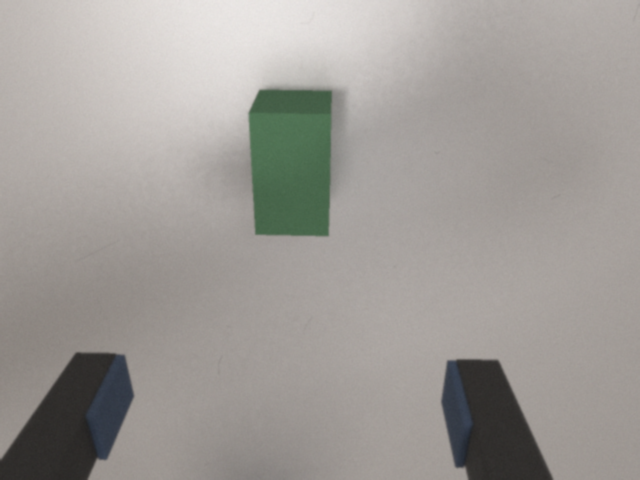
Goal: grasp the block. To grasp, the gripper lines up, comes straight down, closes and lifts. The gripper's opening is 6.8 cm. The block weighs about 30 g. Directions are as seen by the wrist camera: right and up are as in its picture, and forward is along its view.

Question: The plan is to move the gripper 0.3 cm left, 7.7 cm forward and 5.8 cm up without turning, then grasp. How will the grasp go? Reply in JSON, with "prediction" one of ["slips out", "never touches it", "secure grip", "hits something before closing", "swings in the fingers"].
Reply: {"prediction": "secure grip"}

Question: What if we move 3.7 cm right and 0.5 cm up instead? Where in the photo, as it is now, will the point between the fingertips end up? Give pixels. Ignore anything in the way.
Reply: (458, 354)

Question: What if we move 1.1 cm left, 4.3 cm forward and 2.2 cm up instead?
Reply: (256, 265)

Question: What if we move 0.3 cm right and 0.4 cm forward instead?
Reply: (300, 373)

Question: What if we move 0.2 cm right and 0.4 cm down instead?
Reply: (295, 396)

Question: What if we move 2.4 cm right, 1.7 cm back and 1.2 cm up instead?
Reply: (407, 334)

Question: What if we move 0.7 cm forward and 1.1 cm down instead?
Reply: (287, 418)

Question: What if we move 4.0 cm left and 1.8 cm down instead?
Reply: (101, 462)
